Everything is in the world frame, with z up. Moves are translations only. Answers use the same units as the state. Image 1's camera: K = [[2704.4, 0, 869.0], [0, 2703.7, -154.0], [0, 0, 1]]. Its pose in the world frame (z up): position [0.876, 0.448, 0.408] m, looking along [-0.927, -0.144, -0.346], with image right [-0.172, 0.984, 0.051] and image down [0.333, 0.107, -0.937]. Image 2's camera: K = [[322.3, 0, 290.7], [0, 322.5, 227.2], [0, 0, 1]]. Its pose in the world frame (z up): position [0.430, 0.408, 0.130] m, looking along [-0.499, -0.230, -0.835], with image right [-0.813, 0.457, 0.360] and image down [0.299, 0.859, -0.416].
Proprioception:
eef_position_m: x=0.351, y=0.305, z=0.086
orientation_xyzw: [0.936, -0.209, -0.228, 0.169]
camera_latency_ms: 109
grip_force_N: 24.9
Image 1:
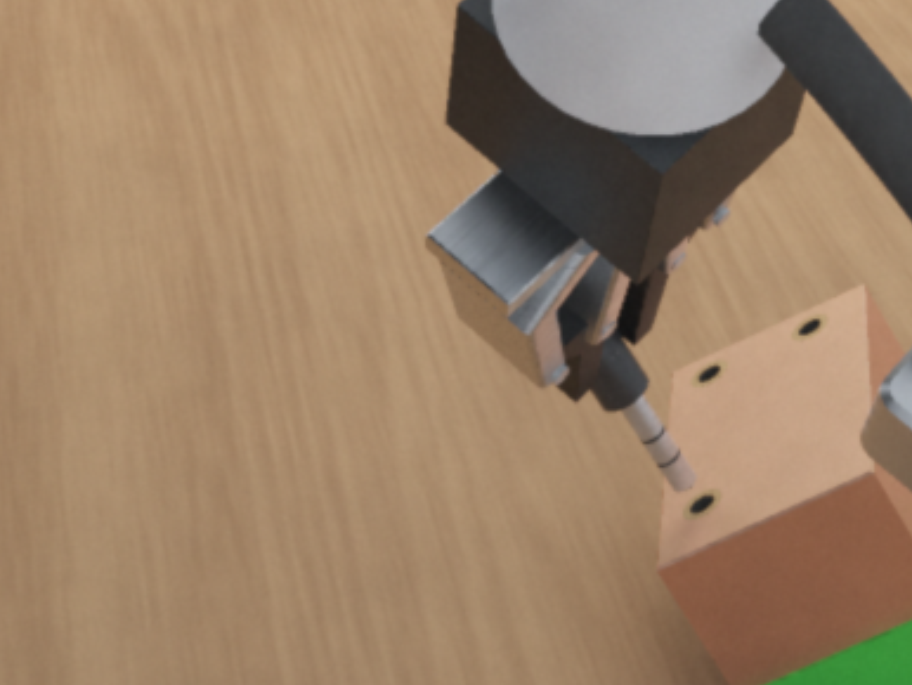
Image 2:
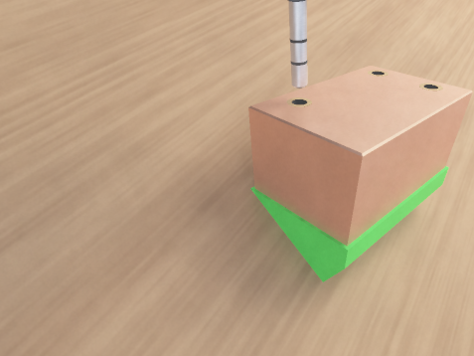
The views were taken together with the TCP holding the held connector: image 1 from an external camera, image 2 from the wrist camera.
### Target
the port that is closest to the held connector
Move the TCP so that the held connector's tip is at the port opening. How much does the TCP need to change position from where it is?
x=0.000, y=0.004, z=-0.005

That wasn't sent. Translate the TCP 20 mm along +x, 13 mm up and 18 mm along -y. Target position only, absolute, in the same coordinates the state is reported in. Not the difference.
x=0.371, y=0.287, z=0.099
